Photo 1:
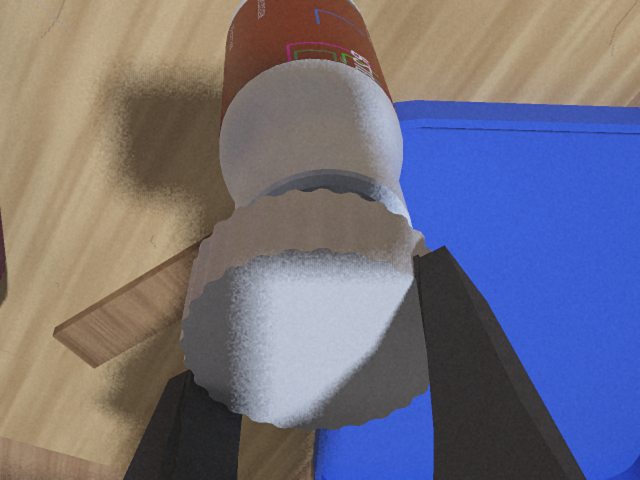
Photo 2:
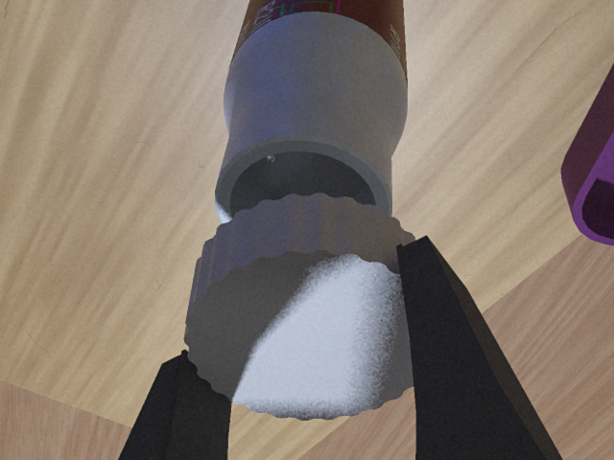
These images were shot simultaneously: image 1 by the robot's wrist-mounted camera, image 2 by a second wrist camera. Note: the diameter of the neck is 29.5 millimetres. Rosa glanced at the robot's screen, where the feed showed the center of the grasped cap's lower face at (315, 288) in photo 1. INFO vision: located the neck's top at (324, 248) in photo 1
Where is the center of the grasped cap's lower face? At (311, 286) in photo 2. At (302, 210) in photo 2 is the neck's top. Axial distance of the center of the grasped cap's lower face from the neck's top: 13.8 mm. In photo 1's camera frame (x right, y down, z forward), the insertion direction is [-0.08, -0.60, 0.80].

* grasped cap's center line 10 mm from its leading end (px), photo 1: (314, 339)
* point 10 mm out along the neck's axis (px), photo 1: (329, 288)
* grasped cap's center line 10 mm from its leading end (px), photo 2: (311, 335)
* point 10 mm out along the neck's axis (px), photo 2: (297, 253)
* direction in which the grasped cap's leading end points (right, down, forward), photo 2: [0.00, -0.64, 0.77]
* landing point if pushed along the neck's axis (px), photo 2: (317, 225)
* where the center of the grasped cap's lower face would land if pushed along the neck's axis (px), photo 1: (309, 232)

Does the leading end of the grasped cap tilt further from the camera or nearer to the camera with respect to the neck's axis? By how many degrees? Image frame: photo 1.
nearer, 2.8°

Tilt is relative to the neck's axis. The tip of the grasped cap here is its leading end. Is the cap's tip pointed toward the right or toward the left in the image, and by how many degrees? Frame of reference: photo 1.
Toward the right, 4.6°

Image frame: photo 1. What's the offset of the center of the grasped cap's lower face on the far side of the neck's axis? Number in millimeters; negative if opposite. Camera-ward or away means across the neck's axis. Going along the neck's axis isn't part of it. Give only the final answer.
-3.5

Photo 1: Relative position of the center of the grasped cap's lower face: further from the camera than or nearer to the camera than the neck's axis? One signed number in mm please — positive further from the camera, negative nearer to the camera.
-3.5
